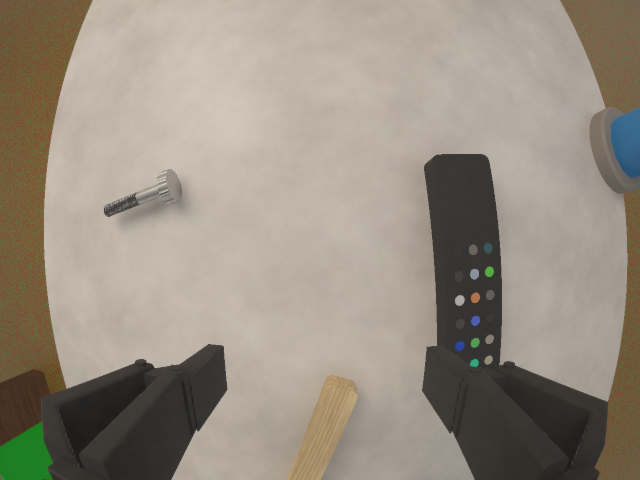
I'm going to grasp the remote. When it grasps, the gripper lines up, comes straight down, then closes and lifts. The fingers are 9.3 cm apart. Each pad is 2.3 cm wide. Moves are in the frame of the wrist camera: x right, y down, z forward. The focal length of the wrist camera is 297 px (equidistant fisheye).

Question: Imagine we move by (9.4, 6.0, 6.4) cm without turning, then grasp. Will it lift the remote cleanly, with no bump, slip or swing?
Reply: No

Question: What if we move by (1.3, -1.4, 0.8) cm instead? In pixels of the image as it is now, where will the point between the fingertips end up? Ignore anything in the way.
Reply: (351, 338)

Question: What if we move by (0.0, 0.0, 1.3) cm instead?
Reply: (324, 362)

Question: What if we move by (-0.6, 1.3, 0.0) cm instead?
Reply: (311, 397)

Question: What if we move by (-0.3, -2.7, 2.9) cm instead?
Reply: (319, 303)

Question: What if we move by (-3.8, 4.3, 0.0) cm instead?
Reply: (250, 441)
